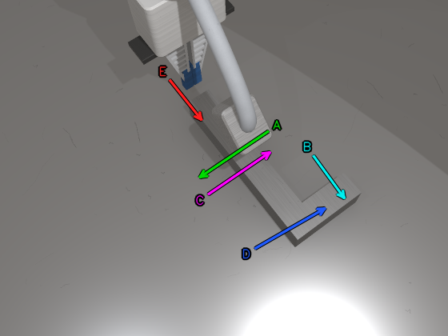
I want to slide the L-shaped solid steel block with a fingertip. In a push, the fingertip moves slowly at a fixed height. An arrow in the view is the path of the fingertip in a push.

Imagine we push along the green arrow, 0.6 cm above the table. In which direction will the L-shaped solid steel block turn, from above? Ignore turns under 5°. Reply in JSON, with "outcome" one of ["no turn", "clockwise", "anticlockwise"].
{"outcome": "anticlockwise"}
